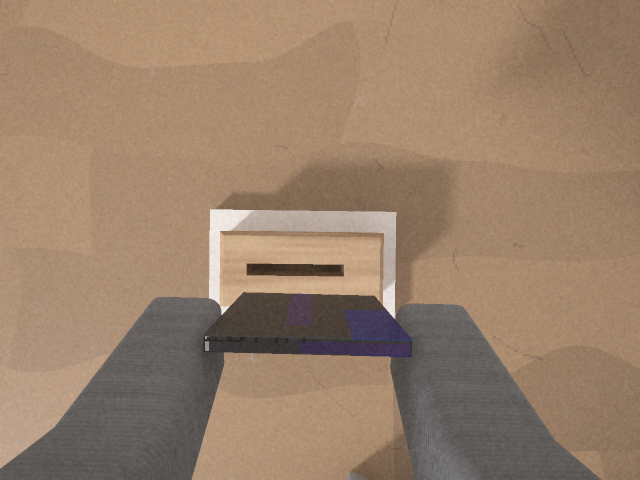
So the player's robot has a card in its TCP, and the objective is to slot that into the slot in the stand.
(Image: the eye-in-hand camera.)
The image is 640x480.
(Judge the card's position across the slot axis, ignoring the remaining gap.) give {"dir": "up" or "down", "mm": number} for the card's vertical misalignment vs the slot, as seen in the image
{"dir": "down", "mm": 2}

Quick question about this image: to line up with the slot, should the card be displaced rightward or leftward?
It should be displaced leftward.
